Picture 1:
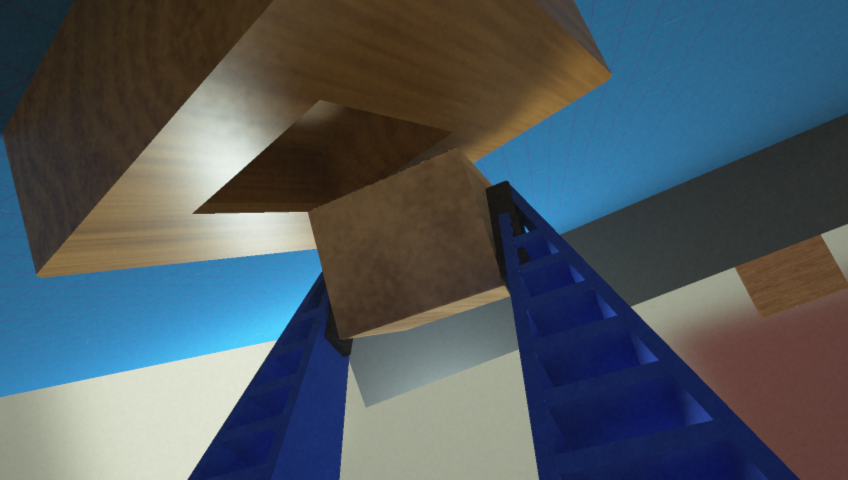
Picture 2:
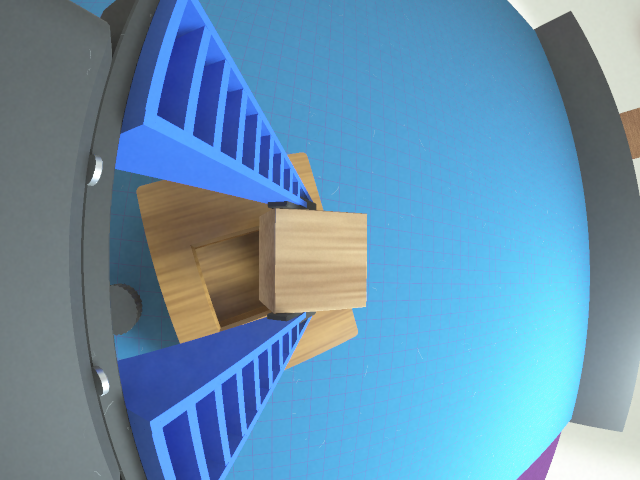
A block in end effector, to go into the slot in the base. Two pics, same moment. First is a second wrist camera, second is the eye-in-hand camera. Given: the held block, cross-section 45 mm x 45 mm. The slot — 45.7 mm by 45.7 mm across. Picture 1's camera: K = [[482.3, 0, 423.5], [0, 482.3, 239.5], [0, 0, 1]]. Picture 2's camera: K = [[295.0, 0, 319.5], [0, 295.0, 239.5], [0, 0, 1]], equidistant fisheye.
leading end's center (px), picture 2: (298, 258)
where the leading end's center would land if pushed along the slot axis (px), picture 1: (400, 174)
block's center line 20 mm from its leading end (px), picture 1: (428, 259)
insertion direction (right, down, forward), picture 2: [-0.44, 0.09, 0.89]
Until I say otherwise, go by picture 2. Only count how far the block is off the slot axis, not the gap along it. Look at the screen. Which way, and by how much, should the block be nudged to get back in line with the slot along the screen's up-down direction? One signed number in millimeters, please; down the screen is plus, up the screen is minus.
+9.0 mm
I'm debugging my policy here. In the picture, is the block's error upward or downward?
Upward
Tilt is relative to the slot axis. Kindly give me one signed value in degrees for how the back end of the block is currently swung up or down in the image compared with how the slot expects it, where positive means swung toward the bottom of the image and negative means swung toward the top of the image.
+4°
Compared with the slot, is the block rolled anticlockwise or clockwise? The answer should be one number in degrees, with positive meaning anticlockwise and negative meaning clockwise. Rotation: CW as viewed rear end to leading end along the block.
-17
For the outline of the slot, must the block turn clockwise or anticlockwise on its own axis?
anticlockwise
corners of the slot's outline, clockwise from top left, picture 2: (194, 247), (272, 225), (295, 301), (221, 328)
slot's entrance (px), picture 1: (330, 170)
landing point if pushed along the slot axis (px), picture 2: (293, 258)
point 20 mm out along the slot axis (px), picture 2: (255, 276)
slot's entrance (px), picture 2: (246, 275)
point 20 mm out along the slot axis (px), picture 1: (356, 241)
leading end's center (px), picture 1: (410, 197)
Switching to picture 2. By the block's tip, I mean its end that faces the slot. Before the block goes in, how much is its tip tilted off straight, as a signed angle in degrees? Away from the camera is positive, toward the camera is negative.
+4°
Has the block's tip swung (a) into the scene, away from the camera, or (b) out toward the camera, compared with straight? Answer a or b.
a
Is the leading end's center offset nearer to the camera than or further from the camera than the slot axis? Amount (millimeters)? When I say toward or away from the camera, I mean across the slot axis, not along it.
further, 28.1 mm
